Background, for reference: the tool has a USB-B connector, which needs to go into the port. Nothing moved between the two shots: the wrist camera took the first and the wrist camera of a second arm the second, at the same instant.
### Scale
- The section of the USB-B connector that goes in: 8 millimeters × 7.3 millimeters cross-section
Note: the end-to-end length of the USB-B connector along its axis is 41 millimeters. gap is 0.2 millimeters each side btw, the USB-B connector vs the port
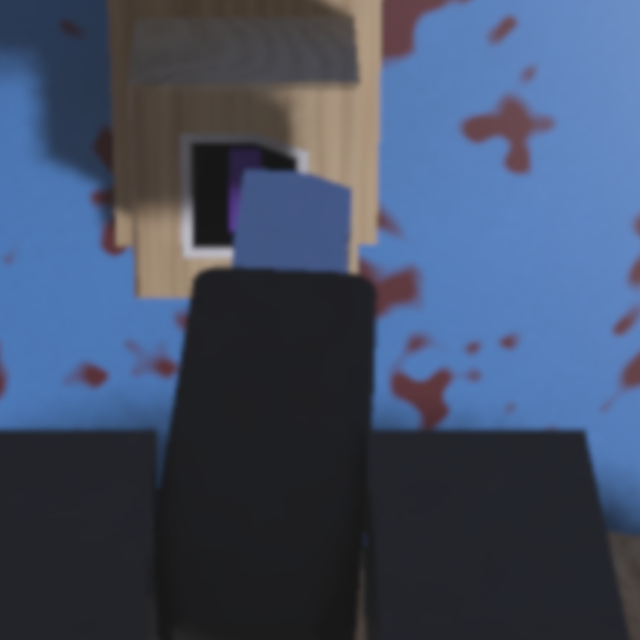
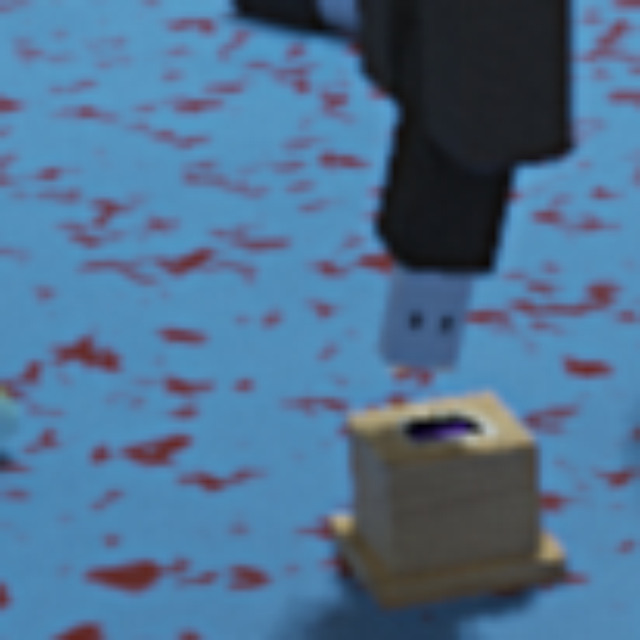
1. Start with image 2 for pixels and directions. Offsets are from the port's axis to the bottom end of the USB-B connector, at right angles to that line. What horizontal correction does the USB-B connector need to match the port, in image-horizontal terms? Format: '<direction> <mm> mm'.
right 3 mm

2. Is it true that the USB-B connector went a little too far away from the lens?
Yes

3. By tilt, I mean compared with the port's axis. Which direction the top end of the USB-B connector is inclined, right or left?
It is inclined to the right.

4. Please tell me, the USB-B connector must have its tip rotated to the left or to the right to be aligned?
To the right.

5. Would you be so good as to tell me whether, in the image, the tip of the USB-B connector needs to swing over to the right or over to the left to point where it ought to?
It needs to swing 14° over to the right.
